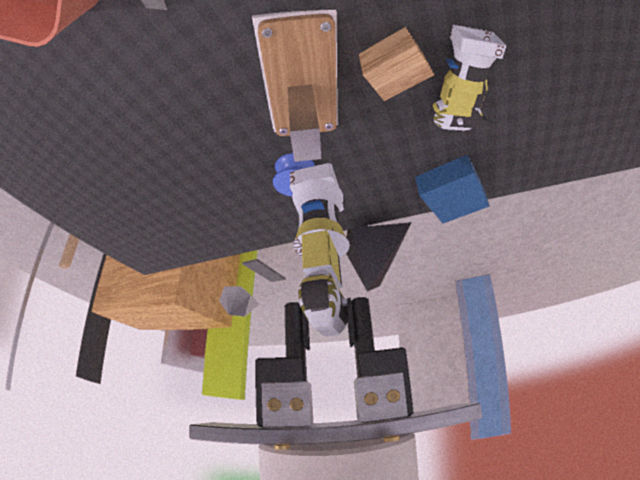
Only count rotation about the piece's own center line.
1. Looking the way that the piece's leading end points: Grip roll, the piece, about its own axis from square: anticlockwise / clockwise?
Anticlockwise

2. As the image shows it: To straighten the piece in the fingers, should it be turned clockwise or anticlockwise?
Clockwise

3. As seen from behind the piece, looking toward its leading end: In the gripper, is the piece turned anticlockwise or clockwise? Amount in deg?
Anticlockwise, 12 degrees
